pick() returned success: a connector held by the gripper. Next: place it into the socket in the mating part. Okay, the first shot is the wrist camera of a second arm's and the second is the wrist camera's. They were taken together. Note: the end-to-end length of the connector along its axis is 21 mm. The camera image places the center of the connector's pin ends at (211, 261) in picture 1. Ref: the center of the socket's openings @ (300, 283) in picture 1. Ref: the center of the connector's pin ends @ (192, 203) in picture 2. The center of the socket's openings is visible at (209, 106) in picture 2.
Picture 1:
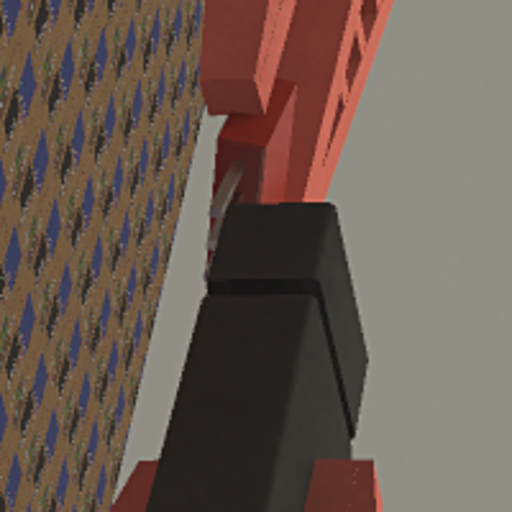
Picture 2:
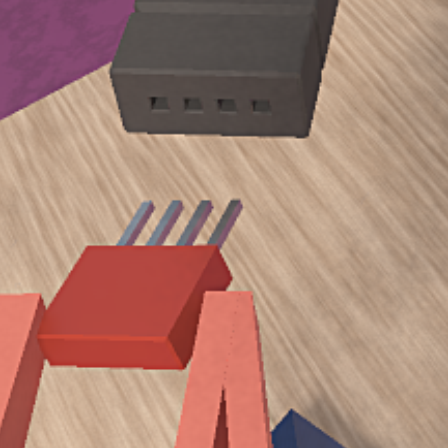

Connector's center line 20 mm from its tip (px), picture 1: (265, 147)
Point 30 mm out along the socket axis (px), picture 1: (347, 65)
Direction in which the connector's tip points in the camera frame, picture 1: [-0.05, 0.55, -0.83]
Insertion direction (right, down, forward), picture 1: [0.00, 0.70, -0.72]
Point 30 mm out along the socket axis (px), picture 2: (141, 335)
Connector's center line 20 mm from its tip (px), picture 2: (110, 345)
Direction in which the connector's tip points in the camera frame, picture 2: [0.26, -0.64, 0.72]
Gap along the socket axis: 5 mm
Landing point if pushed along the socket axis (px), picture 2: (202, 168)
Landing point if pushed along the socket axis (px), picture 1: (199, 303)

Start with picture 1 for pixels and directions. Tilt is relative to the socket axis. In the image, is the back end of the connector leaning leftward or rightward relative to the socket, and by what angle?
Rightward, 6°

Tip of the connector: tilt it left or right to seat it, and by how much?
Right by 6°

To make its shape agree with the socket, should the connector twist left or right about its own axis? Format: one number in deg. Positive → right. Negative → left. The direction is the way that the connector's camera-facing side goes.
-13

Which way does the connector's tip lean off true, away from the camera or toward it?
Toward

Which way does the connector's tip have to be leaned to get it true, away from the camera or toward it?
Away

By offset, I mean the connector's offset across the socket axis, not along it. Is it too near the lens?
No

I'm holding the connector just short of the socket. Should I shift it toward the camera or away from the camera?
I should shift it toward the camera.

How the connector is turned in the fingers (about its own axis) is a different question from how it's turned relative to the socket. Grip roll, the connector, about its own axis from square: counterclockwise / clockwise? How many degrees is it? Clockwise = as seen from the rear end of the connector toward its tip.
Counterclockwise, 13 degrees
